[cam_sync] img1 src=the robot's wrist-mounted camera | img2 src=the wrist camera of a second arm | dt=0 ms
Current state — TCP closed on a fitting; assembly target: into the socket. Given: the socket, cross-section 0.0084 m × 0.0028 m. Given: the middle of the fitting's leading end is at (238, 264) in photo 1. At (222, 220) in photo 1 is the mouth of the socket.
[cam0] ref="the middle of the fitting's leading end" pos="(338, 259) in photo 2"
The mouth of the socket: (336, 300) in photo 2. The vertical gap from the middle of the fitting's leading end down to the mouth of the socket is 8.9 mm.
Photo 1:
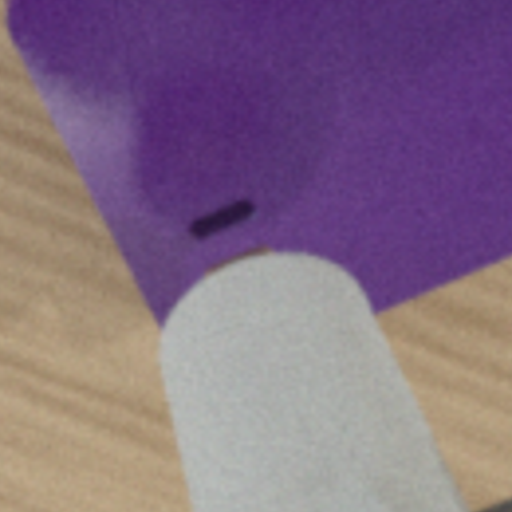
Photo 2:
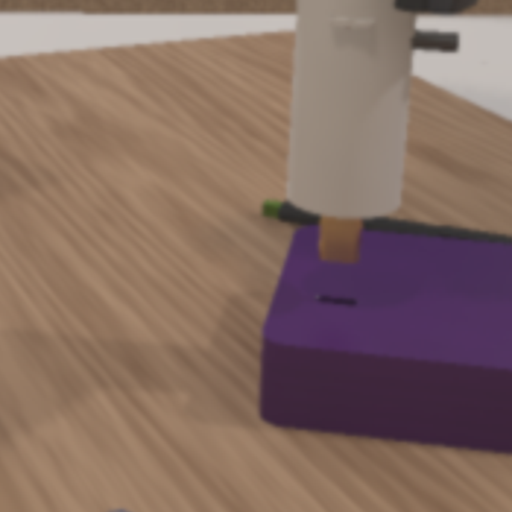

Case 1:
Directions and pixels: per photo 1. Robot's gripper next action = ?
It's lined up and straight, so guide it straight in.

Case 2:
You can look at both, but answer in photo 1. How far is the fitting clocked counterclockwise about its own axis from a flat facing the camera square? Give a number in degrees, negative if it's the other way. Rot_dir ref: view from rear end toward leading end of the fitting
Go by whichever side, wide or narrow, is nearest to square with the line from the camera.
5
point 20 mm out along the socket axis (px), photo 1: (259, 325)
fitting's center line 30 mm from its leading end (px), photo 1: (306, 456)
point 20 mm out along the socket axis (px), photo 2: (342, 207)
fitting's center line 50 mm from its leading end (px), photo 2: (356, 13)
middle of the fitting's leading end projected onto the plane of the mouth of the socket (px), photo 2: (336, 300)
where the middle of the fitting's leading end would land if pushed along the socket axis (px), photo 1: (223, 220)
